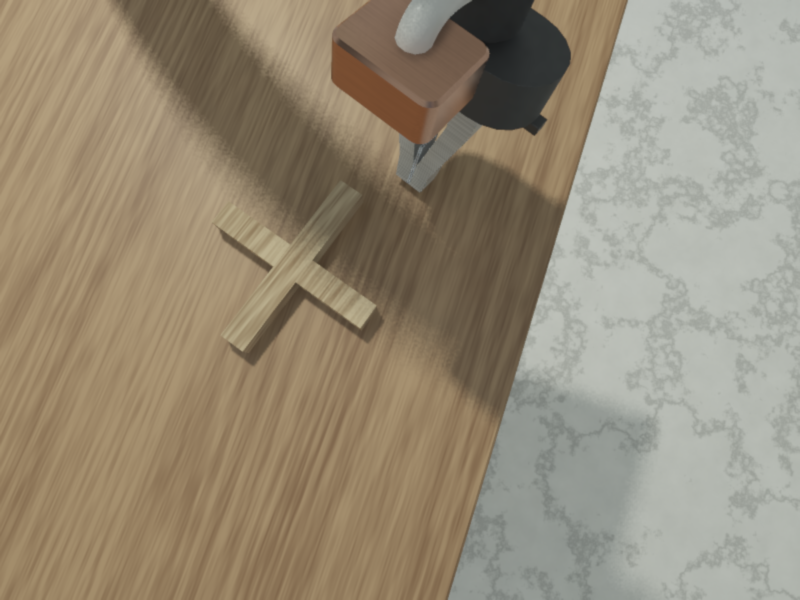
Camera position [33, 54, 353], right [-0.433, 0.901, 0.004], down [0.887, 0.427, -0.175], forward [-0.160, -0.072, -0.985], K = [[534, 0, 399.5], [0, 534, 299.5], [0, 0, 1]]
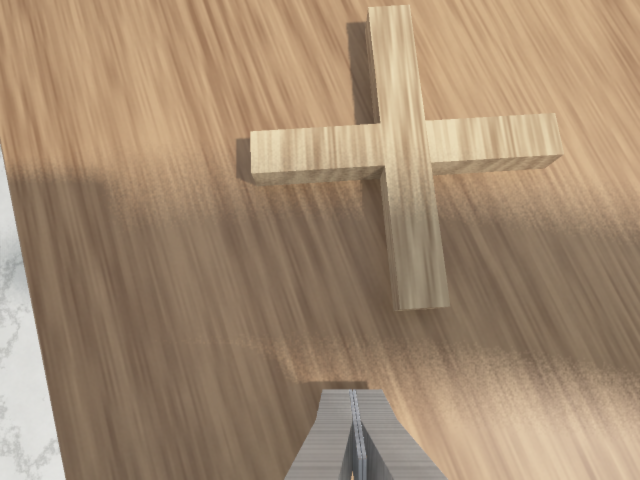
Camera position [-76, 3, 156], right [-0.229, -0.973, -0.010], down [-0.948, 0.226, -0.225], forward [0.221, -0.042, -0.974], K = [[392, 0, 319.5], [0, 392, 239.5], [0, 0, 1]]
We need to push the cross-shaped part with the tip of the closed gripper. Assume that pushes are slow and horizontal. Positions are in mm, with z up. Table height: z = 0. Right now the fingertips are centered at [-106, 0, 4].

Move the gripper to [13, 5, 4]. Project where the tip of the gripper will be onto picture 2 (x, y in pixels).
[270, 121]

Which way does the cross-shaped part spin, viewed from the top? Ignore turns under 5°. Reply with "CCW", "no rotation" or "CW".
CW
